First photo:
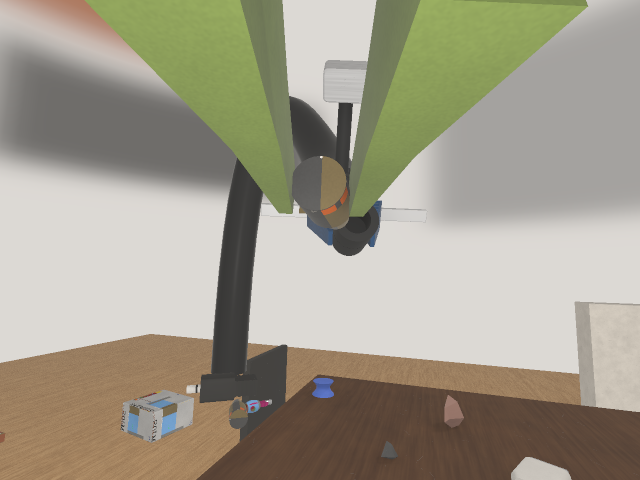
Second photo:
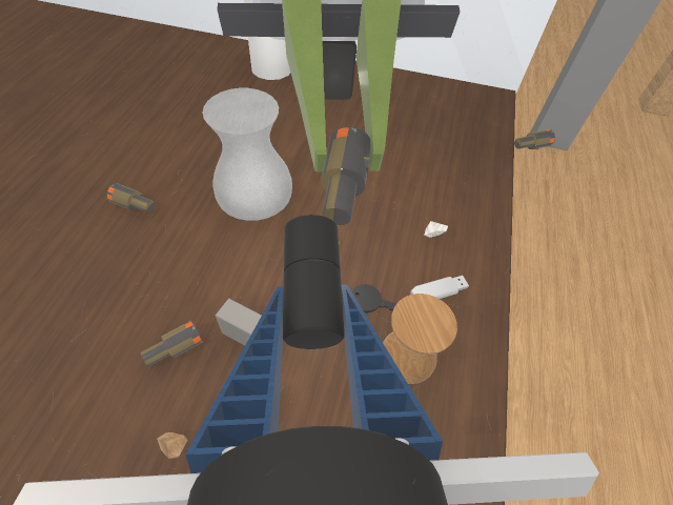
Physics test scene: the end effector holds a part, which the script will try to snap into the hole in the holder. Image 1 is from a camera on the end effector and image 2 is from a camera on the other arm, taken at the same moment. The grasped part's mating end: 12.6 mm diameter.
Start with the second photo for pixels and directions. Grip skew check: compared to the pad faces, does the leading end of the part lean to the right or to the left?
Left

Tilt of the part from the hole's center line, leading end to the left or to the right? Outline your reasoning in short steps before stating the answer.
Leading end at (336,216)
30 mm back along its center line: (346,164)
If it were straight, that would be at (333,163)
The difference has a component of 13.1 px to the right
At about 2.18 px/mm, that's 13.1 / 2.18 = 6.0 mm
Its rear end leans asin(6.0 / 30) = 12° that way, so its leading end points to the left
Answer: Left

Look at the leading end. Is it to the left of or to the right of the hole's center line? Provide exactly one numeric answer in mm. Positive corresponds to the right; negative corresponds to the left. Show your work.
Leading end at (336,216), hole at (311,230)
Gap along the axis ≈ 7.1 mm
Pushed straight in, it lands at (337,231)
Its miss has a component of 26.3 px to the right
Scale that way ≈ 2.43 px/mm
Offset = 26.3 / 2.43 = 10.8 mm
Answer: +10.8

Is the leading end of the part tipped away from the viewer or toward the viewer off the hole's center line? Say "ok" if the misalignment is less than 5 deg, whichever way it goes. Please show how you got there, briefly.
Leading end at (336,216)
30 mm back along its center line: (346,164)
If it were straight, that would be at (333,163)
The difference has a component of 0.6 px away from the viewer
At about 1.5 px/mm, that's 0.6 / 1.5 = 0.4 mm
Its rear end leans asin(0.4 / 30) = 1° that way, so its leading end points toward the viewer
Answer: ok
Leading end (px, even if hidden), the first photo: (336,216)
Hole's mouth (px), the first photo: (357,219)
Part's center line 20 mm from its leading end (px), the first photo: (329,203)
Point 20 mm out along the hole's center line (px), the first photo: (362,207)
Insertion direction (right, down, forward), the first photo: [-0.02, 0.21, 0.98]
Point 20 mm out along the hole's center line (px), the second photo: (310,191)
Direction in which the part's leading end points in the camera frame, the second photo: [-0.15, 0.84, -0.51]
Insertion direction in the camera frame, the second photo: [0.05, 0.86, -0.51]
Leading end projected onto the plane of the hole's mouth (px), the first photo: (335,220)

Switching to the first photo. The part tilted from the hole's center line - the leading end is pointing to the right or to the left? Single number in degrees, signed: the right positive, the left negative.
+11
